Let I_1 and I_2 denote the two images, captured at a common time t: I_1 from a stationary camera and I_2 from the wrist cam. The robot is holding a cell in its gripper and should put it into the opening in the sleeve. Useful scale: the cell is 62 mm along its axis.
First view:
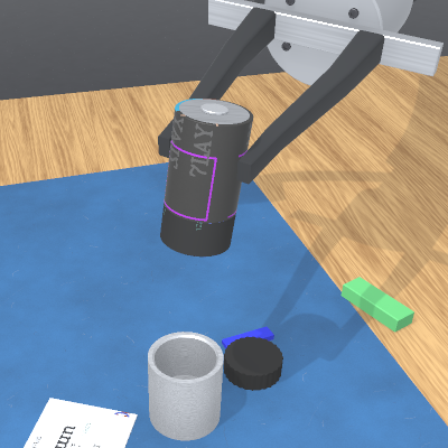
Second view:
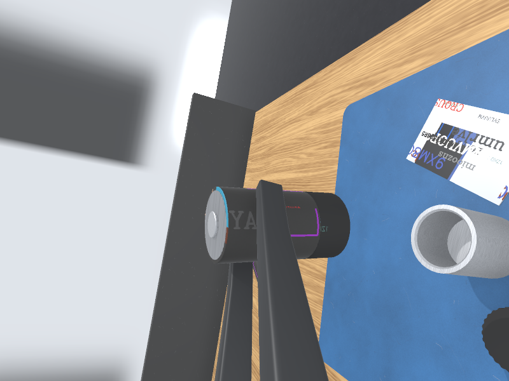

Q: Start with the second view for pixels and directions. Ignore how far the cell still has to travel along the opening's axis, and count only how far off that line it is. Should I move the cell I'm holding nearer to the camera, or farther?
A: I should move it nearer.

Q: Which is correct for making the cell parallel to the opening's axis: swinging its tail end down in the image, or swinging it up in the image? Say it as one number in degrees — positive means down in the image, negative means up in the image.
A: -7

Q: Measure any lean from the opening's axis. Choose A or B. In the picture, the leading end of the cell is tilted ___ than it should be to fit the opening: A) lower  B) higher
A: B

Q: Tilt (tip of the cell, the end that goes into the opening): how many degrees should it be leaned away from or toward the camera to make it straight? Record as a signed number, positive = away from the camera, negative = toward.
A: -3°

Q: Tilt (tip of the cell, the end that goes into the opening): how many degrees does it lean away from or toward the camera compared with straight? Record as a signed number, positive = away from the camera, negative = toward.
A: 3°

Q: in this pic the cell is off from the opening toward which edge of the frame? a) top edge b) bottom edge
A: b

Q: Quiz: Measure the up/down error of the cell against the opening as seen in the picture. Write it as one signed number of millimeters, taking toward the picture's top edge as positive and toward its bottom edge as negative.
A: -2.6 mm
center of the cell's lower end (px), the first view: (195, 239)
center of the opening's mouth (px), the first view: (185, 356)
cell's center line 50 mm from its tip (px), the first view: (210, 136)
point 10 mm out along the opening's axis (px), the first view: (185, 342)
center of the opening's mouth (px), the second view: (440, 238)
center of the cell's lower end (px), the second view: (328, 224)
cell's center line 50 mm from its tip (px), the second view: (238, 224)
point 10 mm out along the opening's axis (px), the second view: (428, 236)
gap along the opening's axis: 77.3 mm
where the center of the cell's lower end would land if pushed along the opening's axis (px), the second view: (432, 241)
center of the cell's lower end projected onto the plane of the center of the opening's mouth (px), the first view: (192, 361)

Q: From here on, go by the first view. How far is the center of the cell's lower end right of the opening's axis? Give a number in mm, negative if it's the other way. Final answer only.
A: +3.7

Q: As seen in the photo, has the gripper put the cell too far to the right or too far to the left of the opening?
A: It has put it too far to the right.

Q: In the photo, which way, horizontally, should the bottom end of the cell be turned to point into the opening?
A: Right
